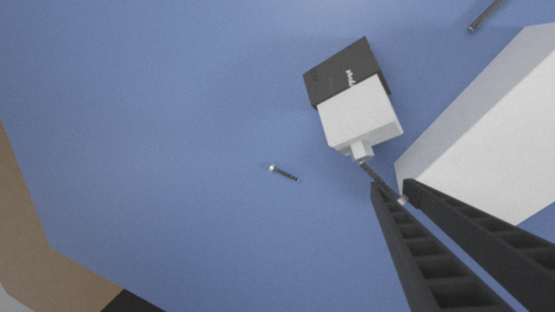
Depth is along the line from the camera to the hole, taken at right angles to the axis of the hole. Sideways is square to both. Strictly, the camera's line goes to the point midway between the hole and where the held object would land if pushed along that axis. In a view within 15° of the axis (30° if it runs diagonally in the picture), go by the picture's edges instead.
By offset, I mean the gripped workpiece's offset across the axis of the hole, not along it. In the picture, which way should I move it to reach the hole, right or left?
right
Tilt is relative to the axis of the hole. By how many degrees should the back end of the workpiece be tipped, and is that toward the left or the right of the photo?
25°, toward the left.
